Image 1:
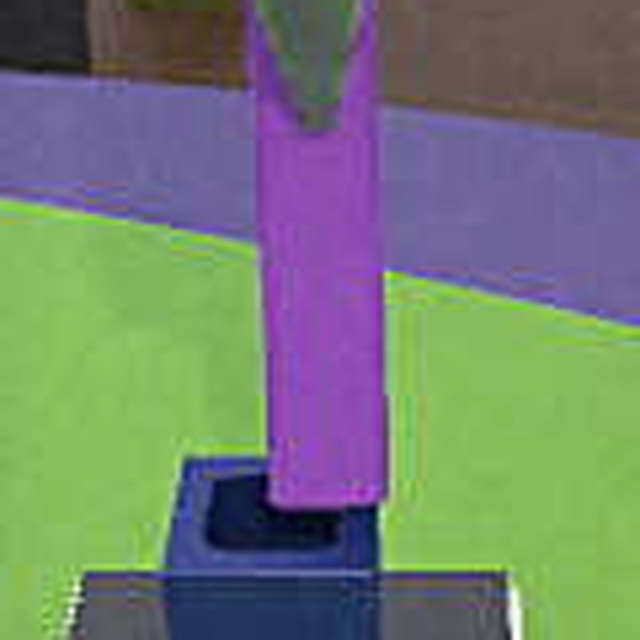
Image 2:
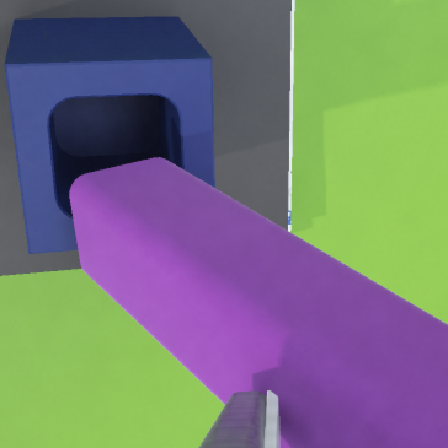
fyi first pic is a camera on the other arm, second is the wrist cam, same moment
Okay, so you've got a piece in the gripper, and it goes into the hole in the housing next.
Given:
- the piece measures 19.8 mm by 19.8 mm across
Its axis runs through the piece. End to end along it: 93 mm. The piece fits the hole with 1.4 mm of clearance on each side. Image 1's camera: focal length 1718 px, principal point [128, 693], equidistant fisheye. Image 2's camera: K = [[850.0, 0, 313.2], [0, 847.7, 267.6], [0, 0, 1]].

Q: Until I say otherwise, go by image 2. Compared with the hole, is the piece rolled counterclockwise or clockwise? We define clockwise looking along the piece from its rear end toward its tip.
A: Counterclockwise
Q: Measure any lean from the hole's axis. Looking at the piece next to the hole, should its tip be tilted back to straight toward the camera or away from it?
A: Its tip should be tilted back away from the camera.
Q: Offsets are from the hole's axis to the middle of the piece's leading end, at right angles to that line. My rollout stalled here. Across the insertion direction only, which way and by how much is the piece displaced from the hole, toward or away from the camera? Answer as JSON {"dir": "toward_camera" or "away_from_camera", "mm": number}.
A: {"dir": "away_from_camera", "mm": 9.6}
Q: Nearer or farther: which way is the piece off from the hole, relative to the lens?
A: Farther
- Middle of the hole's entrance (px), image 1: [273, 510]
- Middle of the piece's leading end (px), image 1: [330, 494]
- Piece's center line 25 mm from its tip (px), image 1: [325, 347]
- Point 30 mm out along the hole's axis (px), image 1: [262, 358]
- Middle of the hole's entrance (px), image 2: [118, 158]
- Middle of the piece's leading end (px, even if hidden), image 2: [124, 215]
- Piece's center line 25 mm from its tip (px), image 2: [190, 264]
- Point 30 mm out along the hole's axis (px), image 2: [132, 220]
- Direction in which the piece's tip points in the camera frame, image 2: [-0.58, -0.36, 0.73]
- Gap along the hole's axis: 0.0032 m
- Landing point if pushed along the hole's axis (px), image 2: [123, 208]
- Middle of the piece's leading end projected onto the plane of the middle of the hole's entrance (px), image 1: [330, 509]
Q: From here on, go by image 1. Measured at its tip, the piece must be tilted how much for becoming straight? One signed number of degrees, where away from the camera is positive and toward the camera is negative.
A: +20°
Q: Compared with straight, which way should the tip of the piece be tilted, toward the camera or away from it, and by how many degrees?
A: Away from the camera, 20°
